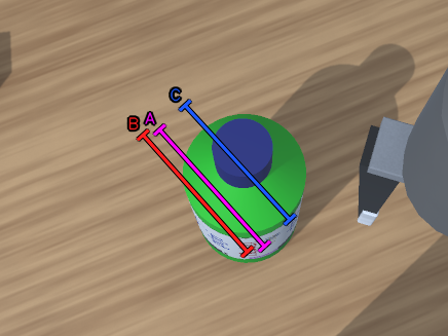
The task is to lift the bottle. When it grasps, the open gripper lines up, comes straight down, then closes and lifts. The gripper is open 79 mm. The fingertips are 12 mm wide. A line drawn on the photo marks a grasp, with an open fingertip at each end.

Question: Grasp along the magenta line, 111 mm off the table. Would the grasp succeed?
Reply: No.
